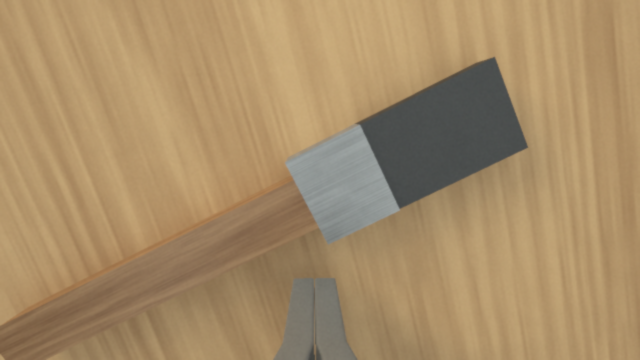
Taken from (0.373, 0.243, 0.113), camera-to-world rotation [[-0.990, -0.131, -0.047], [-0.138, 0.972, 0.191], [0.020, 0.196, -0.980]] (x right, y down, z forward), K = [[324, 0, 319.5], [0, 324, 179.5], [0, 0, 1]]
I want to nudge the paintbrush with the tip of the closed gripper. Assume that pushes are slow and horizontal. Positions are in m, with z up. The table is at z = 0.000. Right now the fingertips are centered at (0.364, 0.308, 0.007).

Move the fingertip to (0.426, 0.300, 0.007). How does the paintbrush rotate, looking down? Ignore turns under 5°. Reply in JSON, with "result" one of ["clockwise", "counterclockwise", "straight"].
{"result": "clockwise"}

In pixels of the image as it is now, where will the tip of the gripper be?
(140, 261)

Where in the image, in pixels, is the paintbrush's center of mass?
(274, 215)

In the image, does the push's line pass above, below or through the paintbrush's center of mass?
Below it

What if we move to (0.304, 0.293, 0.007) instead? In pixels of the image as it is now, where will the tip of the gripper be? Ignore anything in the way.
(484, 283)
